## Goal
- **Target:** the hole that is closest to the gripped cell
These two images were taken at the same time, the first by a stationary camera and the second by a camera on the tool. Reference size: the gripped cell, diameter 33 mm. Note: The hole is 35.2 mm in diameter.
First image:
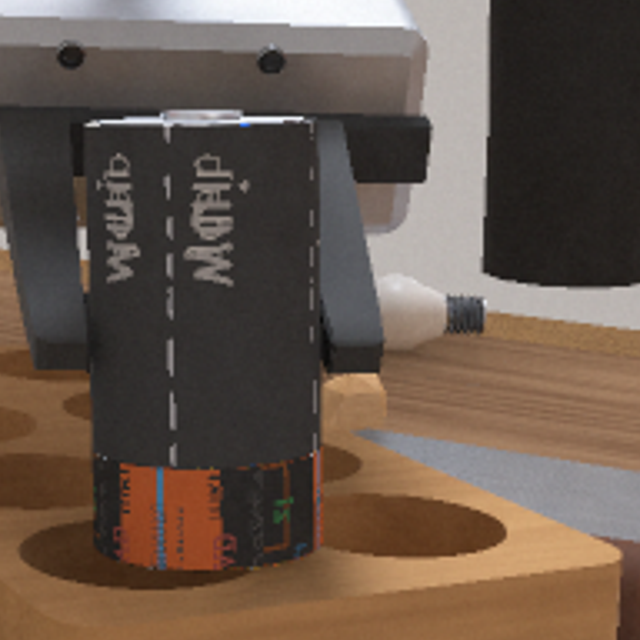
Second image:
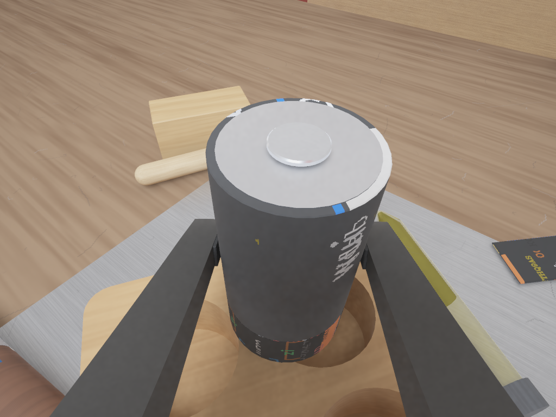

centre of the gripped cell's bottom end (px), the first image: (208, 543)
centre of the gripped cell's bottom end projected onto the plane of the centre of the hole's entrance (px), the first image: (208, 551)
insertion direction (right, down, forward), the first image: [-0.03, 0.99, 0.15]
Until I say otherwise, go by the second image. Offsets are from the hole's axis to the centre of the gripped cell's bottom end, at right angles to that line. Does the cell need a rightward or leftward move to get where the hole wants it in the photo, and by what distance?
Rightward, 9.8 mm
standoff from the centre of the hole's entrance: 1.2 mm
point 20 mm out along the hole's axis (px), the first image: (144, 415)
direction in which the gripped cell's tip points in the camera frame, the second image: [-0.03, 0.67, 0.74]
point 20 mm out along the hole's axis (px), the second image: (321, 270)
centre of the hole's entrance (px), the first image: (140, 551)
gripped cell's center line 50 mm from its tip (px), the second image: (294, 190)
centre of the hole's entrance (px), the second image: (316, 309)
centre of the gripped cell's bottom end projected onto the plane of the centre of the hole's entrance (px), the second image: (284, 309)
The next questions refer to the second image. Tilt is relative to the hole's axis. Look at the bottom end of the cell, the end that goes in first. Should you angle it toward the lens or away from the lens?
toward
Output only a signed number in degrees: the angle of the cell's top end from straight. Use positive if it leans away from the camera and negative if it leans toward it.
-2.8
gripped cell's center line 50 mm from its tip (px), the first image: (202, 197)
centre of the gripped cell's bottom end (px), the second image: (284, 307)
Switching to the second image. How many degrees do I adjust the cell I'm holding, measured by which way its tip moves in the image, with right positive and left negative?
2.7°
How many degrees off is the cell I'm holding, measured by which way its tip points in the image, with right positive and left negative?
-2.7°
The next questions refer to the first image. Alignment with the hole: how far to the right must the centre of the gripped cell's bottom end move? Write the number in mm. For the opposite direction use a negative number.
-9.7
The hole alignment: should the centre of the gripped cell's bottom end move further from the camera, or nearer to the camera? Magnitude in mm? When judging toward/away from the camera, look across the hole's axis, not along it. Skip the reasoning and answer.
nearer, 1.4 mm
